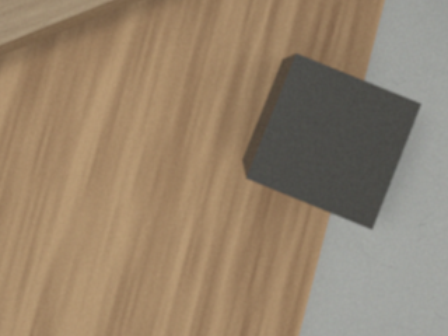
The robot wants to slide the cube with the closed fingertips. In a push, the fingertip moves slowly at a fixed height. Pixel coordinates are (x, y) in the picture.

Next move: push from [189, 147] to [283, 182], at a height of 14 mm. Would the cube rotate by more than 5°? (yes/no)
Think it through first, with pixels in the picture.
In the picture, it goes mostly right.
The center of mass is at [322, 134].
The push's line passes below the center of mass.
Pushing right, below the center of mass, turns it counterclockwise.
Answer: yes
